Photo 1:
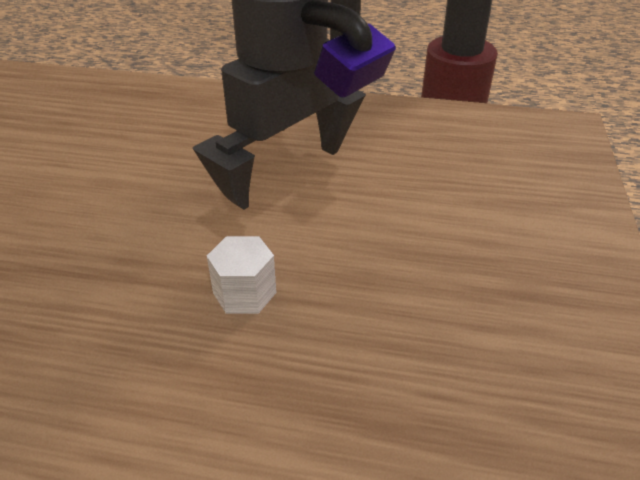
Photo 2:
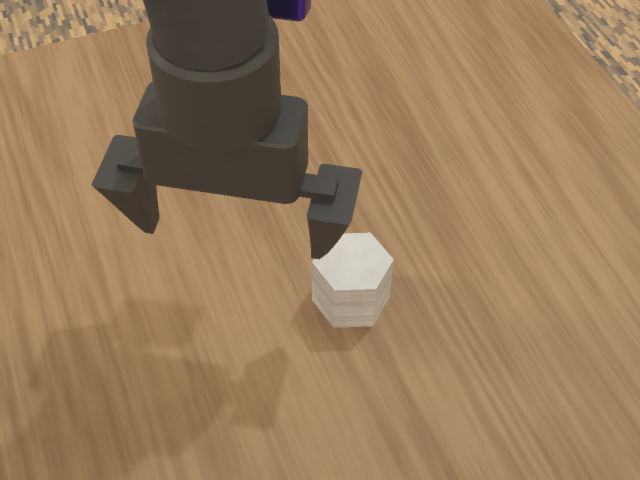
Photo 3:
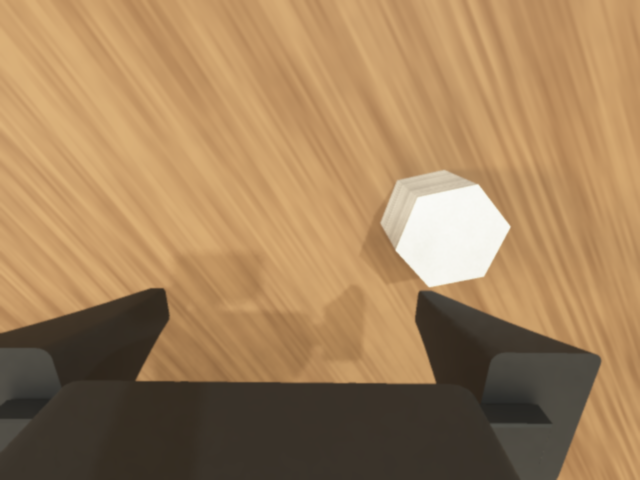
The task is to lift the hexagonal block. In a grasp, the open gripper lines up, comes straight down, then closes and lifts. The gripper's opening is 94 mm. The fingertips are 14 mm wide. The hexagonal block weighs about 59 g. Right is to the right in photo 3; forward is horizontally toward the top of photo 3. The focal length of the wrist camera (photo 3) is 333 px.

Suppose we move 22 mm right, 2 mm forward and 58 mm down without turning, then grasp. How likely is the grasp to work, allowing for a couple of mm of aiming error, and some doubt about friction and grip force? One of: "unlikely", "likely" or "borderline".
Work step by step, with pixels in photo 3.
Open fingertips: (254, 243) and (427, 244)
Their height above the table: 9 mm
Way in: a finger hits the hexagonal block at (452, 280).
Answer: unlikely
